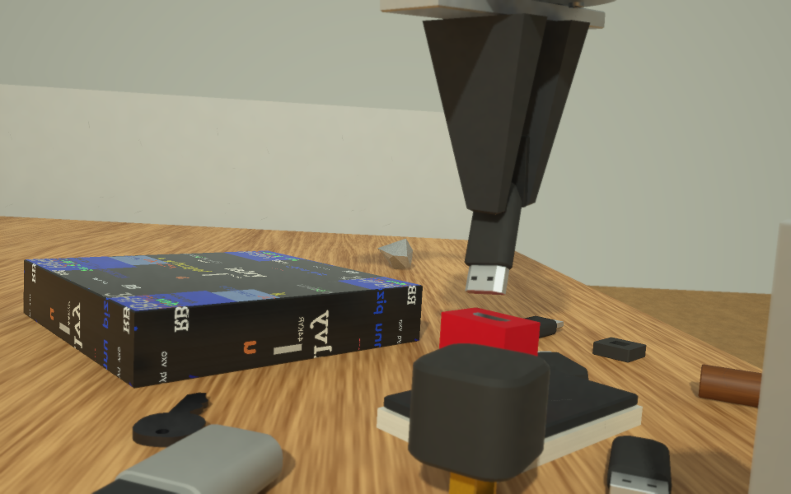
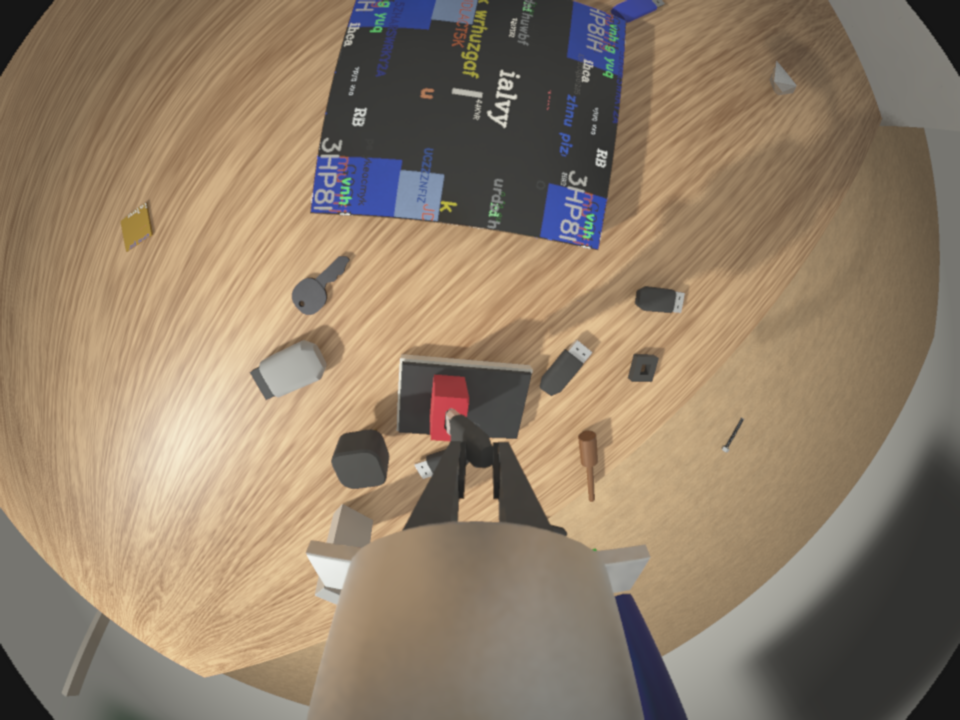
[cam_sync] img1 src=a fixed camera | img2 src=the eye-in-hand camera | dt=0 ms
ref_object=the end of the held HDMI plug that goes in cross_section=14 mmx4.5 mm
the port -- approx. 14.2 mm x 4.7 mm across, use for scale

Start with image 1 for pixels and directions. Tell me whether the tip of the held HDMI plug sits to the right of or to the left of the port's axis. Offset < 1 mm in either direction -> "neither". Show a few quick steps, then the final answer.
Tip at (483, 292), port at (489, 317)
Gap along the axis ≈ 7.6 mm
Pushed straight in, it lands at (481, 315)
Its miss has a component of 8.2 px to the left
Scale that way ≈ 3.06 px/mm
Offset = 8.2 / 3.06 = 2.7 mm
=> left
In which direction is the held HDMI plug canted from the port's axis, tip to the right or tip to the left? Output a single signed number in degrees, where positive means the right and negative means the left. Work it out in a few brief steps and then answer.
Tip at (483, 292)
20 mm back along its center line: (492, 235)
If it were straight, that would be at (487, 232)
The difference has a component of 5.2 px to the right
At about 3.04 px/mm, that's 5.2 / 3.04 = 1.7 mm
Its rear end leans asin(1.7 / 20) = 5° that way, so its tip points to the left
=> -5
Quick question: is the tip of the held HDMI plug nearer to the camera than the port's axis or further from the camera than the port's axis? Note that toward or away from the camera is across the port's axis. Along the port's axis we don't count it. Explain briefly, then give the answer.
Image 1: tip at (483, 292), port at (489, 317)
Image 2: tip at (450, 422), port at (449, 420)
Let g be the gap along the axis, d the offset away from image 1's camera, and s the offset to the right in image 1
s ≈ -2.7 mm
In image 1 it looks 7.8 mm out along the axis: 0.98 g + 0.19 d = 7.8
In image 2 it looks 0.5 mm across the axis (right is positive): 0.88 d + 0.48 s = 0.5
Solving: g = 7.6 mm, d = 2.0 mm
=> further
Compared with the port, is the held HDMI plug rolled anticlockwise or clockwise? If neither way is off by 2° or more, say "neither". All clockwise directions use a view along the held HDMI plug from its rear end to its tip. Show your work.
Across its tip, its midline runs from (465, 291) to (502, 293)
Matched to the port, that would run from (467, 292) to (500, 292)
So it's rolled about 8° anticlockwise
=> anticlockwise
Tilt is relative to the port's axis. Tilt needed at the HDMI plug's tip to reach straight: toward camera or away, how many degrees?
Away, 21°
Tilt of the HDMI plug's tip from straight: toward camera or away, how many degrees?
Toward, 21°
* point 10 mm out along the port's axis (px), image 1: (492, 287)
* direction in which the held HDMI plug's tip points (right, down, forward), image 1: [-0.19, 0.95, -0.24]
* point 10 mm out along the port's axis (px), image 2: (450, 430)
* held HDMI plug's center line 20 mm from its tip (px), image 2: (468, 439)
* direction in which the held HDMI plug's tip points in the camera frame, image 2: [-0.47, -0.23, 0.85]
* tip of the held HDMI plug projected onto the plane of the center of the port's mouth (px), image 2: (449, 414)
